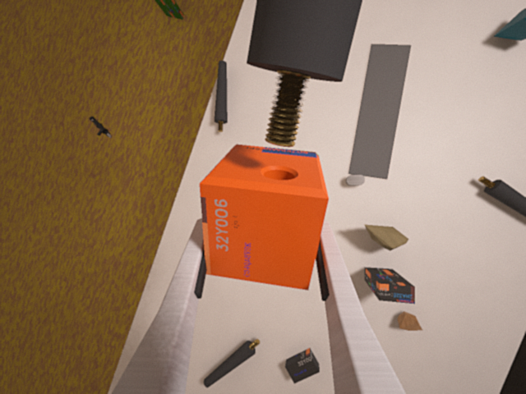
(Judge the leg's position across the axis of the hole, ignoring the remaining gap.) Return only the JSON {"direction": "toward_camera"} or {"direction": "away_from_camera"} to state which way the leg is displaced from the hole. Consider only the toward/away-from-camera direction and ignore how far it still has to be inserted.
{"direction": "toward_camera"}
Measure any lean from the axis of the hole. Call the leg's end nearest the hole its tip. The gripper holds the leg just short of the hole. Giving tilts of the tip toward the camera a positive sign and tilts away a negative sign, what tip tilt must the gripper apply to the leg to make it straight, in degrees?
-3°
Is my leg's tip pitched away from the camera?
No.
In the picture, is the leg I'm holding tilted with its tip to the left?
Yes
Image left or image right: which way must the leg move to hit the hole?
Image right
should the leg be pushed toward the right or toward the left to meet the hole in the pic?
toward the right
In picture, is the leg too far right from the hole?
No
